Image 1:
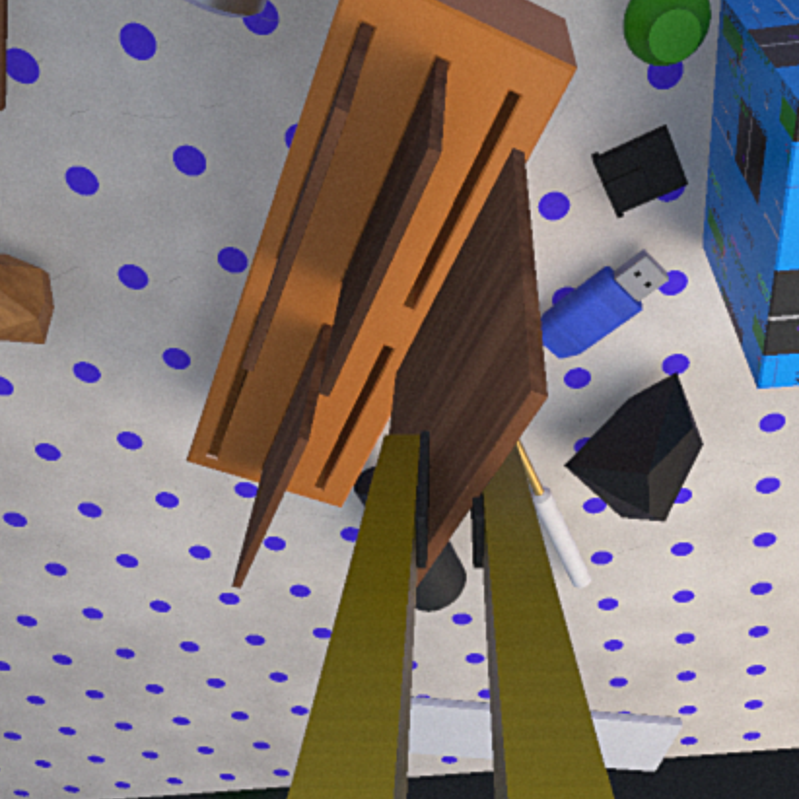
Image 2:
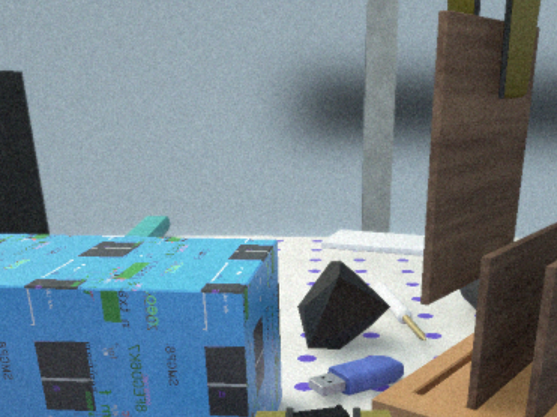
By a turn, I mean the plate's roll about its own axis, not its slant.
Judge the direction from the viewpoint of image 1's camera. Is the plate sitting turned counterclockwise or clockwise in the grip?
clockwise
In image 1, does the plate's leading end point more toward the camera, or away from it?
away
